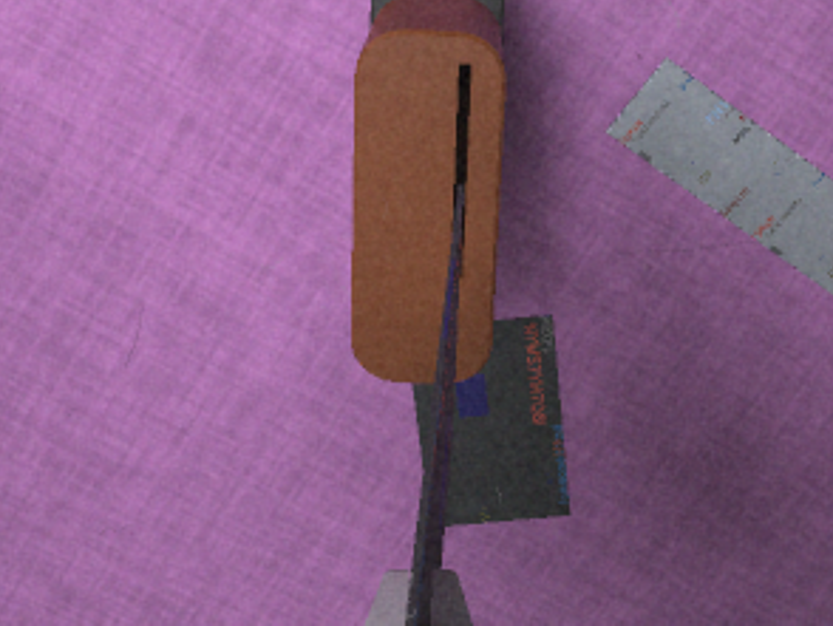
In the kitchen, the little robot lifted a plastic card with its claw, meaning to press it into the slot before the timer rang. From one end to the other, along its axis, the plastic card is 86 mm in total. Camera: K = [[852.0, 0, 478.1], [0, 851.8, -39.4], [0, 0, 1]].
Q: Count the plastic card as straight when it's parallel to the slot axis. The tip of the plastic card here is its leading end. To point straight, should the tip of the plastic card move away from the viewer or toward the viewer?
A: away
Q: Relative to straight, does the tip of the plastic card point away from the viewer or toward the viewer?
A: toward
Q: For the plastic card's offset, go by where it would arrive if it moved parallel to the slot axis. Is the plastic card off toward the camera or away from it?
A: away
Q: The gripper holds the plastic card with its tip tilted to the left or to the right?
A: The tip is tilted to the right.
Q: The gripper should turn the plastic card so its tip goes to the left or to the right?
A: So the tip goes to the left.
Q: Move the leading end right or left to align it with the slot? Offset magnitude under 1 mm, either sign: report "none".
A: none
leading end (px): [455, 313]
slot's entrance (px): [460, 173]
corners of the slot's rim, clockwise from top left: [458, 63], [471, 63], [462, 278], [450, 278]
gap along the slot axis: 5.0 cm
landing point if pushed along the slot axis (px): [459, 189]
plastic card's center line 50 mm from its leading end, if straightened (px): [449, 546]
